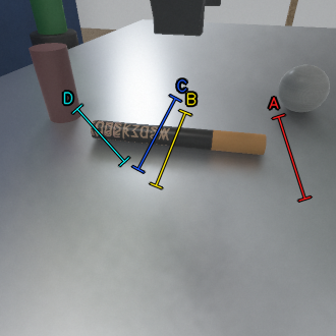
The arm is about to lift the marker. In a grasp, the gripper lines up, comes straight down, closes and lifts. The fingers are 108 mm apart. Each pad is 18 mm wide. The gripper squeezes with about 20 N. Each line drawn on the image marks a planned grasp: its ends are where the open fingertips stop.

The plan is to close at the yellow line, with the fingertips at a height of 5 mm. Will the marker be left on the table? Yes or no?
No
